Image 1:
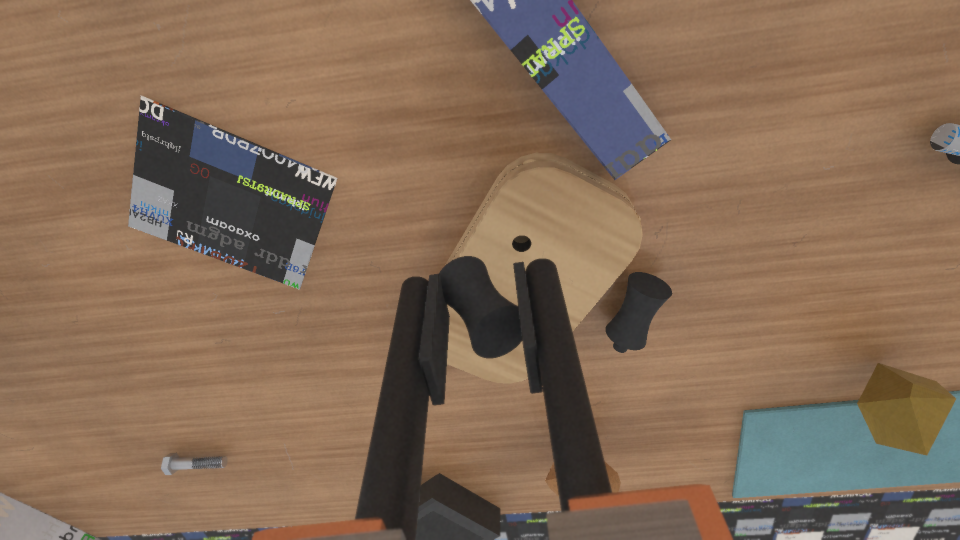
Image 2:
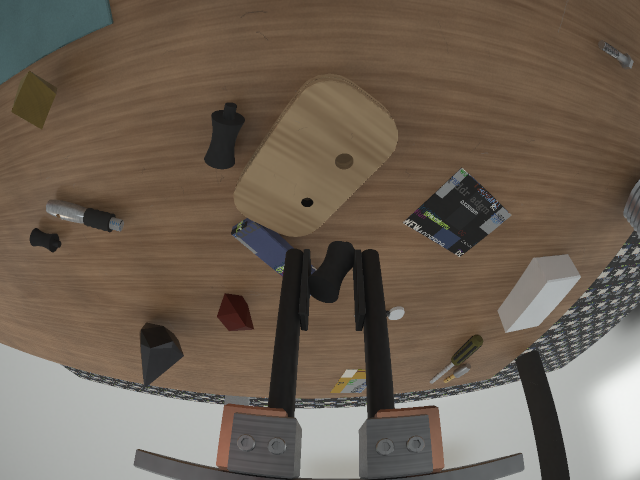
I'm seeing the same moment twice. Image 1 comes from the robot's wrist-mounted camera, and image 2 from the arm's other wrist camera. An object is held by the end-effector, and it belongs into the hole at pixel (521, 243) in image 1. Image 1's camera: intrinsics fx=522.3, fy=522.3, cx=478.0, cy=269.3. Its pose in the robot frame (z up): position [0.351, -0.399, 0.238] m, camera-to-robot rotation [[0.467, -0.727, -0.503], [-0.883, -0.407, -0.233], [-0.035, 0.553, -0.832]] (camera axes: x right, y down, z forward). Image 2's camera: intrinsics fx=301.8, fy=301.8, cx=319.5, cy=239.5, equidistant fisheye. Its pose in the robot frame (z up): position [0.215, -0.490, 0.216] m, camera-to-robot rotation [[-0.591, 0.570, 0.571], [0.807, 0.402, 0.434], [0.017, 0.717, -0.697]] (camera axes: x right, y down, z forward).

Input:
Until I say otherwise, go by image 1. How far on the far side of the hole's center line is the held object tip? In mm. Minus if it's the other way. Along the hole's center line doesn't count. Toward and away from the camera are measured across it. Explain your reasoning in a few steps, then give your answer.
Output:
Image 1: tip at (452, 268), hole at (521, 243)
Image 2: tip at (348, 246), hole at (307, 202)
Let g be the gap along the axis, d the offset away from image 1's camera, and s the offset to the right in image 1
s ≈ -18.3 mm
In image 1 it looks 5.1 mm out along the axis: 0.51 g + 0.85 d + 0.1 s = 5.1
In image 2 it looks 17.9 mm out along the axis: 0.63 g - 0.78 d - 0.09 s = 17.9
Solving: g = 20.6 mm, d = -4.2 mm
Answer: -4.2
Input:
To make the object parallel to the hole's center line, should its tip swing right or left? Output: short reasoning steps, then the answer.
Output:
Tip at (452, 268)
20 mm back along its center line: (487, 314)
If it were straight, that would be at (445, 319)
The difference has a component of 41.3 px right
At about 4.53 px/mm, that's 41.3 / 4.53 = 9.1 mm
Its tail end leans asin(9.1 / 20) = 27° that way, so its tip points left
Answer: Right
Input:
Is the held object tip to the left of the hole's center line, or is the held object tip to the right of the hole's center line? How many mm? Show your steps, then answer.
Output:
Tip at (452, 268), hole at (521, 243)
Gap along the axis ≈ 20.7 mm
Pushed straight in, it lands at (458, 228)
Its miss has a component of 64.1 px left
Scale that way ≈ 3.5 px/mm
Offset = 64.1 / 3.5 = 18.3 mm
Answer: Left, 18.3 mm
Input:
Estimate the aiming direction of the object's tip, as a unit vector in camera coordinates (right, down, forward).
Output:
[-0.42, -0.51, 0.75]
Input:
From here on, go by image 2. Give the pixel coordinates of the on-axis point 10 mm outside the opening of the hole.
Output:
(306, 217)
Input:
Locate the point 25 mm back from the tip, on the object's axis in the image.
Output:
(322, 286)
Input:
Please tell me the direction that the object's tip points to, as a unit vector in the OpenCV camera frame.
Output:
[0.43, -0.59, 0.68]
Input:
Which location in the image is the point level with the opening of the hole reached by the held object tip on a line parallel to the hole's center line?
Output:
(344, 214)
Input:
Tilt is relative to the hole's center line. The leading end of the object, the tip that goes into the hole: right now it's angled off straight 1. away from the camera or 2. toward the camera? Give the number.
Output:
1
